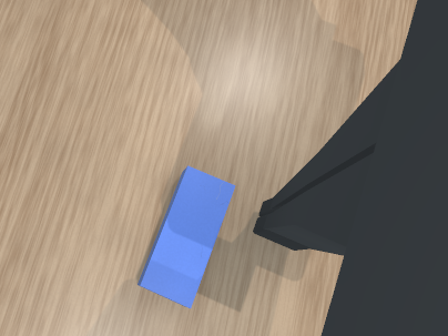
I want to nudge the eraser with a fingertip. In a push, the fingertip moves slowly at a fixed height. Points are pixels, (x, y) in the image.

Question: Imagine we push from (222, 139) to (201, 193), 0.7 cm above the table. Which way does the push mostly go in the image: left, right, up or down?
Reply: down

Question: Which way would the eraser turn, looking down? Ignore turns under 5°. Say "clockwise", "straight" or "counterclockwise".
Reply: straight
